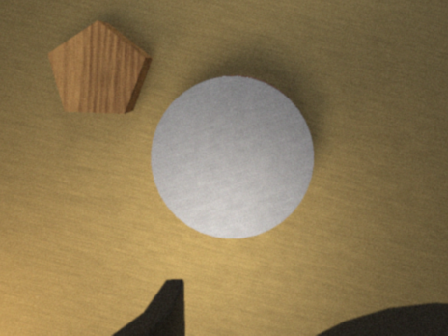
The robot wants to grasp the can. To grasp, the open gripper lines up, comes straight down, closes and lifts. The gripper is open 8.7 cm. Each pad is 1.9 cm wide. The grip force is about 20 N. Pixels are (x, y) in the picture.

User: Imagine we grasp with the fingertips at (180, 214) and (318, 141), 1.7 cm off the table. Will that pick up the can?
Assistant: Yes
